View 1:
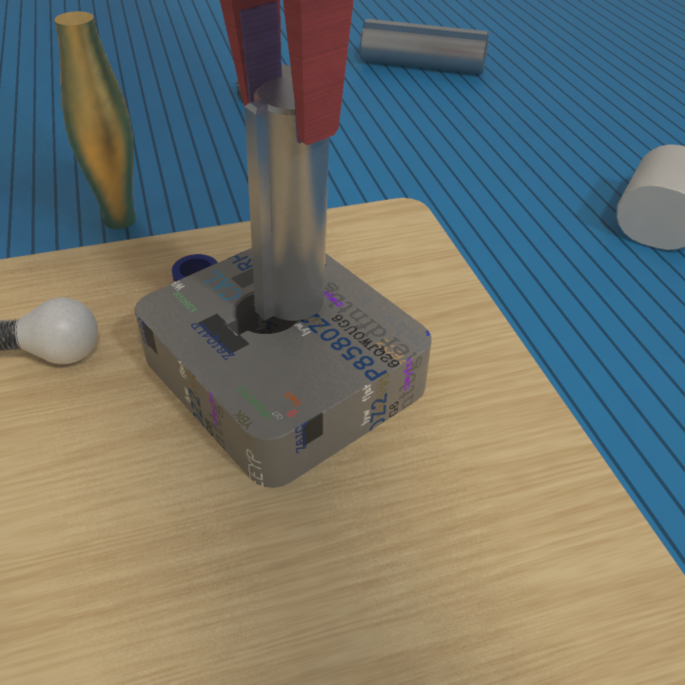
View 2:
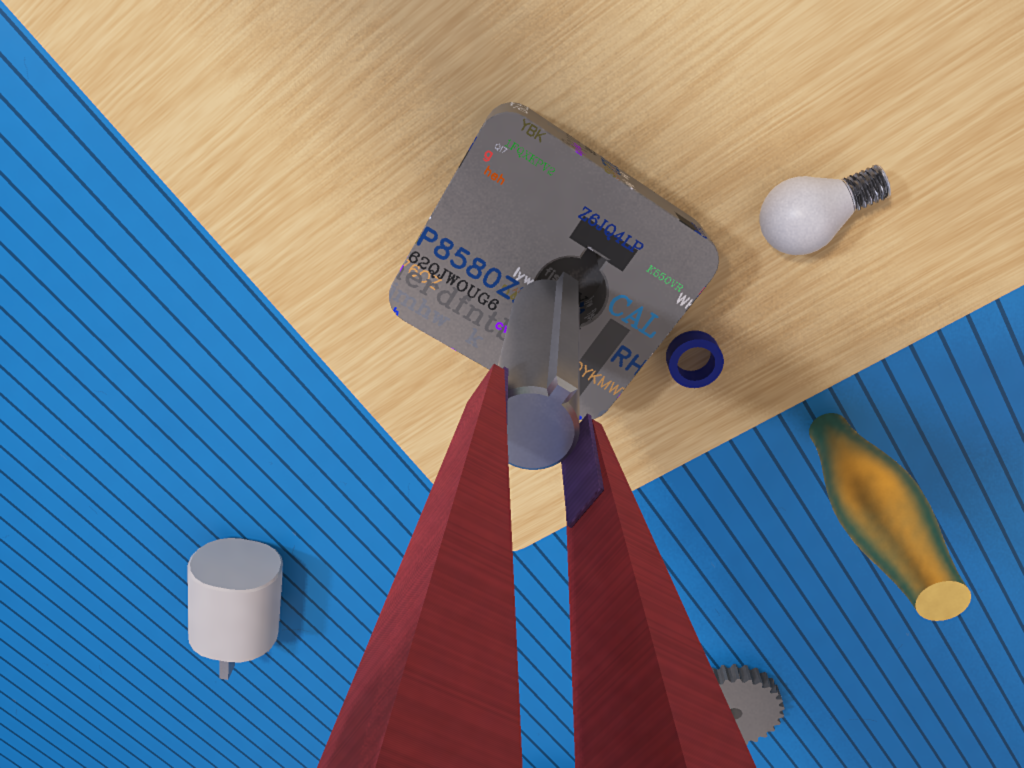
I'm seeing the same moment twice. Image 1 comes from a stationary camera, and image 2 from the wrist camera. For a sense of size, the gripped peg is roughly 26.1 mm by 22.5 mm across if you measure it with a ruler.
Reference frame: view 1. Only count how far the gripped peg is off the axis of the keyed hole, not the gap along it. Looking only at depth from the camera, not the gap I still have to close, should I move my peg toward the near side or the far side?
Toward the near side.
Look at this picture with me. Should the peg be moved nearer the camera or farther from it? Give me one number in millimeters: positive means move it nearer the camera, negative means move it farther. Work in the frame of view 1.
+2.0 mm
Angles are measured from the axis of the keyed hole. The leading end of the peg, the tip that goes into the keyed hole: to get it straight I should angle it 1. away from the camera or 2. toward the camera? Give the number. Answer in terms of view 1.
2
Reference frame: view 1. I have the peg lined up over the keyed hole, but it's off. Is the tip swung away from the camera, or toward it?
Away from the camera.
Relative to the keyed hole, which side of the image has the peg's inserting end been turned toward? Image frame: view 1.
Left
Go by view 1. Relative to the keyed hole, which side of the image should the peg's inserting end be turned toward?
Right
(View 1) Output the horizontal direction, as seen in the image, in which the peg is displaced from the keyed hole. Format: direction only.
right
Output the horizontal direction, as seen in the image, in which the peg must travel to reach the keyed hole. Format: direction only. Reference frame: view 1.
left
